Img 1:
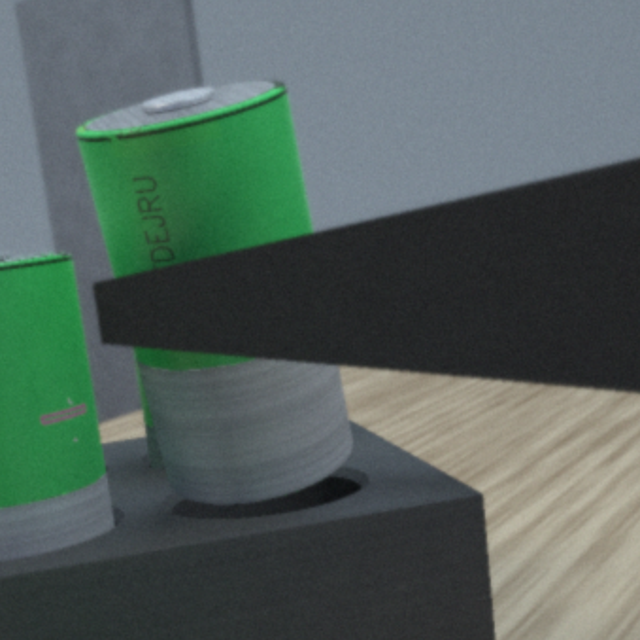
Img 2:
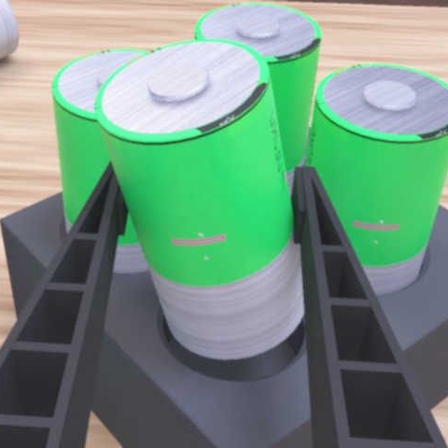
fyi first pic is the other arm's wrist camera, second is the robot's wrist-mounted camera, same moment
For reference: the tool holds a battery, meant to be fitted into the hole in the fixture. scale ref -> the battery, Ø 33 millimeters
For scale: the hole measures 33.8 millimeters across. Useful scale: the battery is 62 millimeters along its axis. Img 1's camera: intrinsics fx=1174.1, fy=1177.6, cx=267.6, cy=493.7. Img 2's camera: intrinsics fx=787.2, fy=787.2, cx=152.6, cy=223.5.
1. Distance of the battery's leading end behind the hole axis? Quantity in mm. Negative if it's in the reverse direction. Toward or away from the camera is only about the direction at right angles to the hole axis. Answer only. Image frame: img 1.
0.2
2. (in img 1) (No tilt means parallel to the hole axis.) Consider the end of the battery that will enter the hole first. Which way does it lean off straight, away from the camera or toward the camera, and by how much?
Away from the camera, 12°
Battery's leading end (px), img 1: (260, 461)
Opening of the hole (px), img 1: (265, 489)
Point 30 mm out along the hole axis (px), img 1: (243, 319)
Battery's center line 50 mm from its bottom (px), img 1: (196, 176)
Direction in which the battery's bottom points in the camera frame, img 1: [0.20, 0.88, 0.43]
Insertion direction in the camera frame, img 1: [0.12, 0.97, 0.23]
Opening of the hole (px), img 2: (233, 319)
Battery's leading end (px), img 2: (235, 304)
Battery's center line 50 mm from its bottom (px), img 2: (191, 132)
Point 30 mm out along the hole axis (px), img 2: (241, 223)
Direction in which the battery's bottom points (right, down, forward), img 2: [0.24, 0.73, 0.64]
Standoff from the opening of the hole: 5.2 mm
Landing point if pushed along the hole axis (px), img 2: (234, 319)
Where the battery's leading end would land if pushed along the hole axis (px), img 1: (264, 489)
